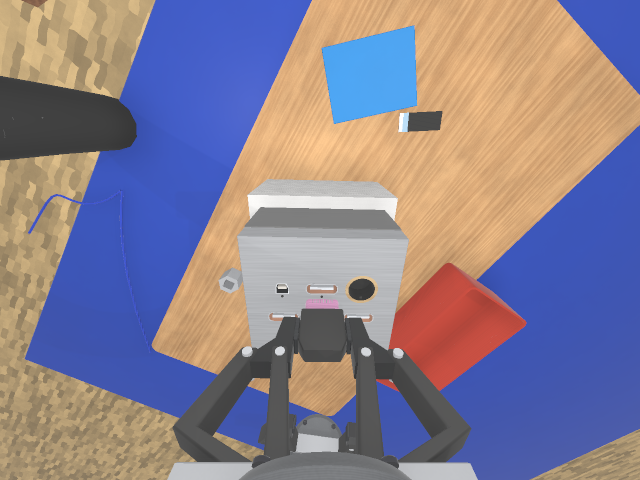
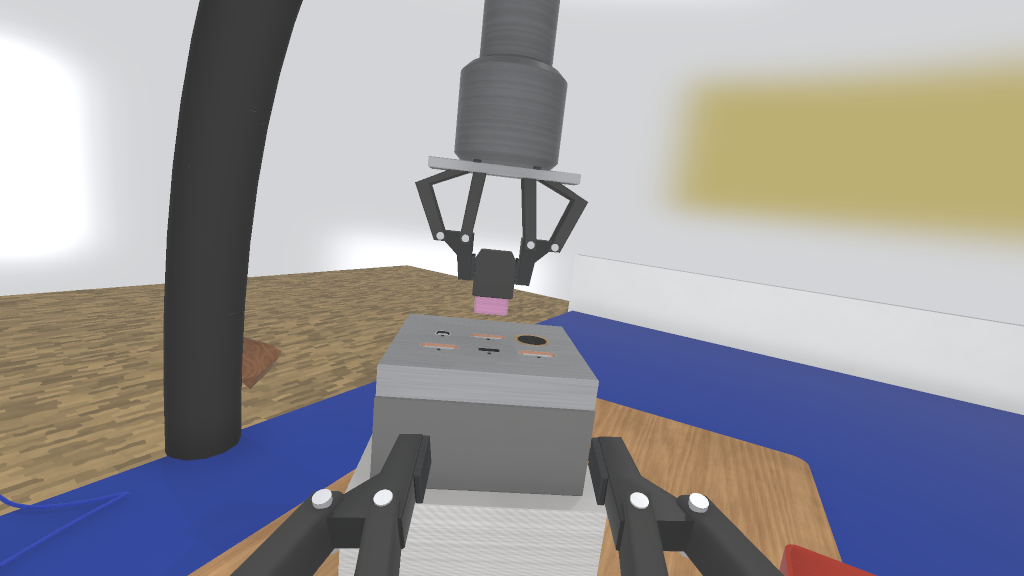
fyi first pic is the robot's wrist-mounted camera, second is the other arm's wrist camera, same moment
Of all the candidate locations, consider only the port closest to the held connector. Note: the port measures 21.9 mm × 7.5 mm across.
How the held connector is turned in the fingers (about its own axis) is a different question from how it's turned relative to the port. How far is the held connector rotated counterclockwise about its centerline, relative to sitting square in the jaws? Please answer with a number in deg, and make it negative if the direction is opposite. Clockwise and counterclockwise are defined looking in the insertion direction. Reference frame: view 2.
0
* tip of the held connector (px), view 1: x=322, y=303
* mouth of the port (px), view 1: x=321, y=289
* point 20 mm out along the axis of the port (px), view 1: x=322, y=307
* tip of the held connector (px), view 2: x=490, y=313
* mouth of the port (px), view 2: x=488, y=336
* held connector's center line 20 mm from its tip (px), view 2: x=493, y=282
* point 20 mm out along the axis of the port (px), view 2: x=491, y=306
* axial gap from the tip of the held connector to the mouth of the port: 15.6 mm
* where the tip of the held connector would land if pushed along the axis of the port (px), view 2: x=488, y=336
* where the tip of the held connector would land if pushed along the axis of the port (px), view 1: x=321, y=289
